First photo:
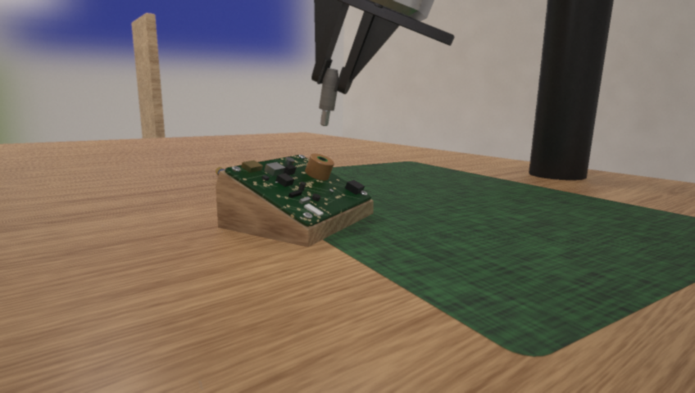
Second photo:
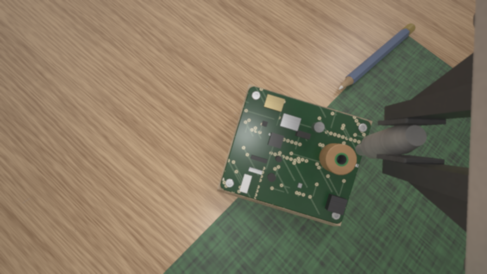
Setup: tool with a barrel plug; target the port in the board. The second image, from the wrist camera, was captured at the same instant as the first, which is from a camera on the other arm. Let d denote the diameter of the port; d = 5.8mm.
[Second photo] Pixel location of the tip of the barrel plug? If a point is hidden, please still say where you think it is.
(360, 149)
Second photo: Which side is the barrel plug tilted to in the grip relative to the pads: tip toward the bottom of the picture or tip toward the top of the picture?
Down
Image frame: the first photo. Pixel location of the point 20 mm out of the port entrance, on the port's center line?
(332, 132)
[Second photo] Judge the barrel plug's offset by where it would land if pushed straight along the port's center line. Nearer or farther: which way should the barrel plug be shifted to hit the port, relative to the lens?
Farther
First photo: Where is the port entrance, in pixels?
(322, 159)
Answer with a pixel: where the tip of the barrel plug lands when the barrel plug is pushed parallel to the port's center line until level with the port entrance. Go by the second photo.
(341, 147)
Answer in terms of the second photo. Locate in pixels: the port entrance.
(341, 159)
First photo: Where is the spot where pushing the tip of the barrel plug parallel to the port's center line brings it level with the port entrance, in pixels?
(313, 155)
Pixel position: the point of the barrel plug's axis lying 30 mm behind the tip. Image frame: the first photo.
(331, 79)
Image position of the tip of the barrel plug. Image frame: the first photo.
(323, 125)
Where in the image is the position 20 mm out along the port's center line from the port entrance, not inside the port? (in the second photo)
(358, 163)
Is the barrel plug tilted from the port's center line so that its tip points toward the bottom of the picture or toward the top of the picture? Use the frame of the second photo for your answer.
Down
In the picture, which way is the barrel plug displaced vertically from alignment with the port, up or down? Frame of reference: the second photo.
Up
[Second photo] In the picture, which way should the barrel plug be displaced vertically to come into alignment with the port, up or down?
Down
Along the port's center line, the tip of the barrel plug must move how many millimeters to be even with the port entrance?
22 mm
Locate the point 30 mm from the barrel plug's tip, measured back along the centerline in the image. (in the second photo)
(402, 139)
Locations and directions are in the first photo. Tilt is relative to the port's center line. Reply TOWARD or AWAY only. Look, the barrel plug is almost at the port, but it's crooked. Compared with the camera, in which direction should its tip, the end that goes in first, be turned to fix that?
AWAY
